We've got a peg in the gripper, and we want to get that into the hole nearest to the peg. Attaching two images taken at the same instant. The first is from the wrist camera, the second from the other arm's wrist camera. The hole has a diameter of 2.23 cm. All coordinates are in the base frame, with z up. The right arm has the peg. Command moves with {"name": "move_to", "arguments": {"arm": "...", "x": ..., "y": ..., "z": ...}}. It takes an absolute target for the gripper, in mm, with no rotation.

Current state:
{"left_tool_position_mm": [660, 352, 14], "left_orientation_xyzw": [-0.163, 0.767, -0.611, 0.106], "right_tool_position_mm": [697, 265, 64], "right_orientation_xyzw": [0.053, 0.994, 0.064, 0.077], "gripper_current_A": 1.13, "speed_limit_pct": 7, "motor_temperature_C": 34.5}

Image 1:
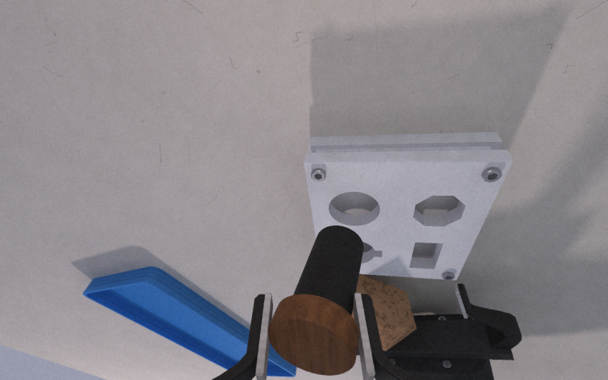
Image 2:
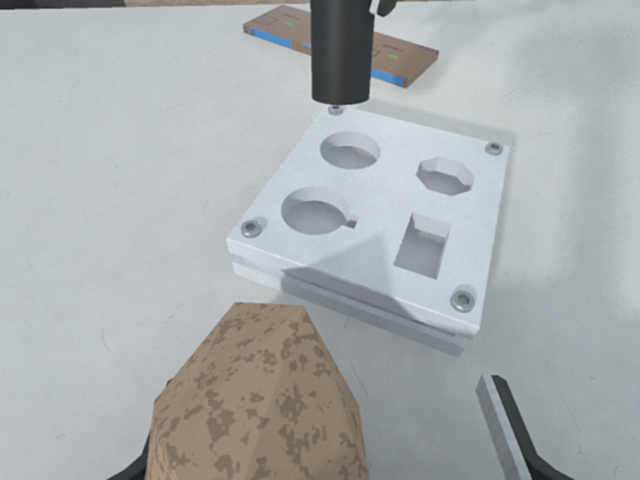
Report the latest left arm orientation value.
[-0.163, 0.767, -0.611, 0.106]
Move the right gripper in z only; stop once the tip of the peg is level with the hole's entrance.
{"name": "move_to", "arguments": {"arm": "right", "x": 697, "y": 265, "z": 45}}
